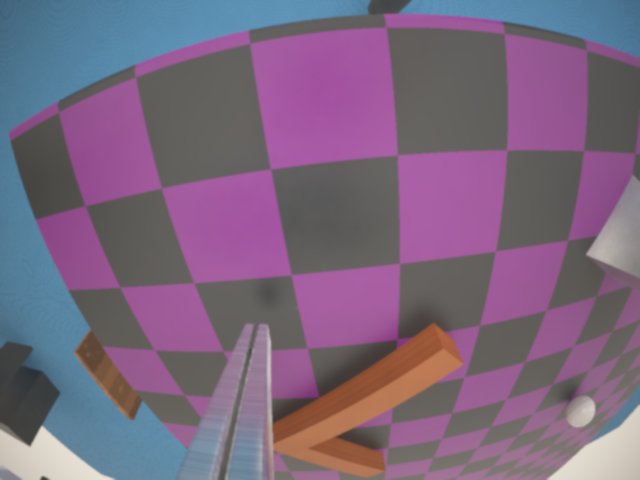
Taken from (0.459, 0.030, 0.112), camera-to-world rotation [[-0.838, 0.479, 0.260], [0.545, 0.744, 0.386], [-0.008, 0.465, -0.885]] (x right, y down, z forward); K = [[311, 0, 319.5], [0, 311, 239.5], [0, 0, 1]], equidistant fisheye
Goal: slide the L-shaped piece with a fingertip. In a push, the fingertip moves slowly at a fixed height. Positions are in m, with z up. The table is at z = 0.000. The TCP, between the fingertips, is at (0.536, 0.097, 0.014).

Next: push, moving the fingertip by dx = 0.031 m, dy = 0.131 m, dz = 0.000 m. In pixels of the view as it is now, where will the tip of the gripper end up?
(344, 449)

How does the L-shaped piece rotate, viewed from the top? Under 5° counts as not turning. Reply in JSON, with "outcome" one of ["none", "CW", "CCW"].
{"outcome": "CCW"}
